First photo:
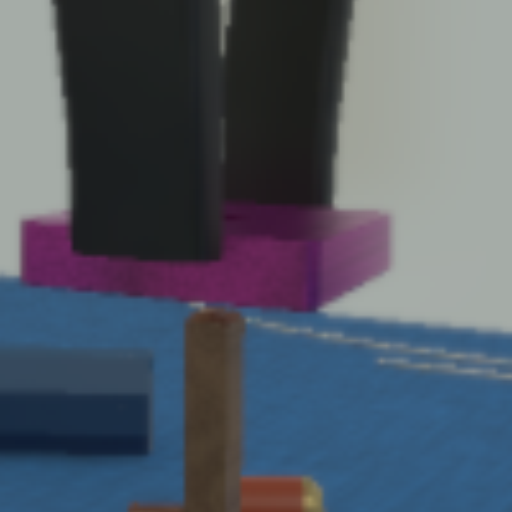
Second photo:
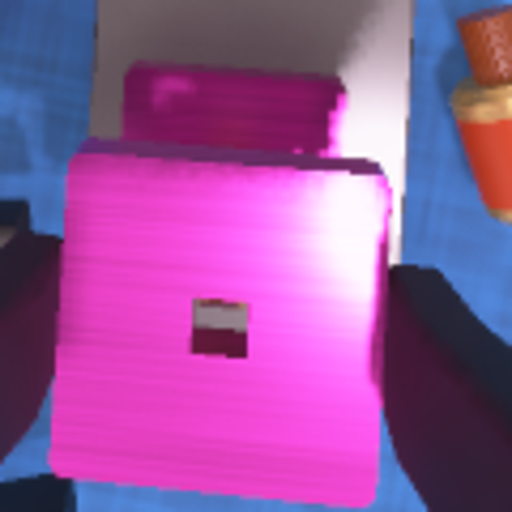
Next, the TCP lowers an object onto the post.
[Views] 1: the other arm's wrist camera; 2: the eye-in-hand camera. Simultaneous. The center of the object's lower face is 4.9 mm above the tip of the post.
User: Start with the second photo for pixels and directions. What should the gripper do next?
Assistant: It's lined up and straight, so guide it straight on.
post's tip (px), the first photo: [215, 310]
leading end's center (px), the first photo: [216, 277]
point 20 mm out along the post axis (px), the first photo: [218, 172]
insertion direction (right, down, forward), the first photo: [-0.03, 1.00, 0.06]
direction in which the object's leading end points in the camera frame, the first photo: [-0.03, 1.00, 0.05]
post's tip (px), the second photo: [222, 287]
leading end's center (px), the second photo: [221, 301]
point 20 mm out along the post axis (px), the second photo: [218, 347]
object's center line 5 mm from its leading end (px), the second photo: [220, 316]
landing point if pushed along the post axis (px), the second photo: [222, 288]
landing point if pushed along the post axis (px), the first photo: [215, 310]

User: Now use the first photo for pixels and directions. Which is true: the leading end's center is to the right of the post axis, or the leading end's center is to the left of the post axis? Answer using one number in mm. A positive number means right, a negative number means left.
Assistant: 0
